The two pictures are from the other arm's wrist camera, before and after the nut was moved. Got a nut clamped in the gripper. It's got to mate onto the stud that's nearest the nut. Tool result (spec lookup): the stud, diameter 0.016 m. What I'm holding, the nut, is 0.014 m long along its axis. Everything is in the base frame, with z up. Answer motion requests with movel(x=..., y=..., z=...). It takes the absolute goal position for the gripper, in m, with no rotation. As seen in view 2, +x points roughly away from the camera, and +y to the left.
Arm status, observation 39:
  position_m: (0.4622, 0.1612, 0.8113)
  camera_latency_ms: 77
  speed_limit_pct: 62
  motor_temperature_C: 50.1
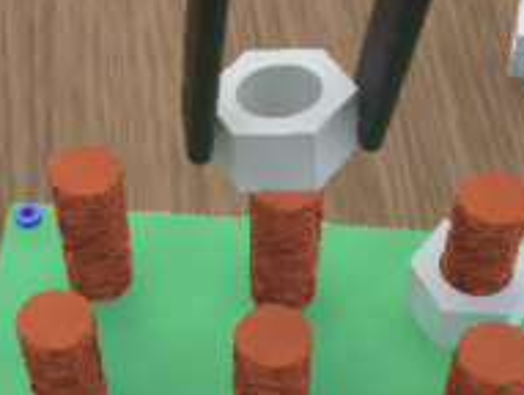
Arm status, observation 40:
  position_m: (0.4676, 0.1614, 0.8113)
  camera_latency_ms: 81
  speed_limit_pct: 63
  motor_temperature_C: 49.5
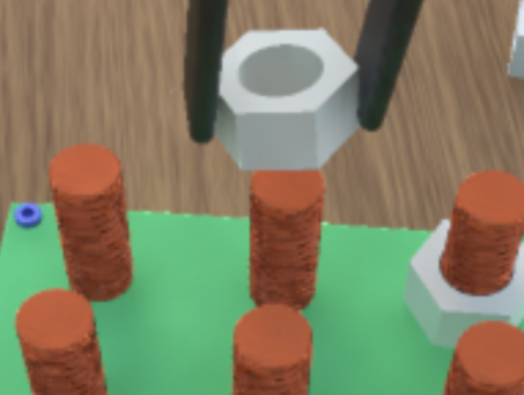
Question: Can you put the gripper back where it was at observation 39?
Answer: movel(x=0.4622, y=0.1612, z=0.8113)

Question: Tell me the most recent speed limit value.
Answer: 63%

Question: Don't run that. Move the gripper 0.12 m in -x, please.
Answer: movel(x=0.3476, y=0.1614, z=0.8113)
